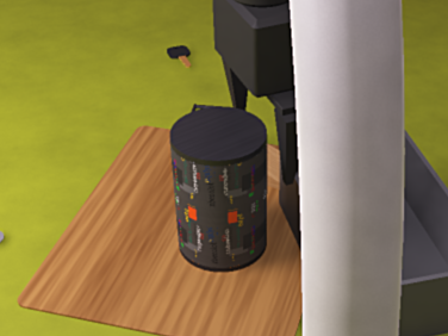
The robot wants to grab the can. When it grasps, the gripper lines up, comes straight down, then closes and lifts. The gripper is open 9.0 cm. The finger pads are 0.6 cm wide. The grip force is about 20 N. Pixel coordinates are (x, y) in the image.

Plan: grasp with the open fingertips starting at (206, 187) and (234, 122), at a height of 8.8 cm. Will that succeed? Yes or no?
Yes
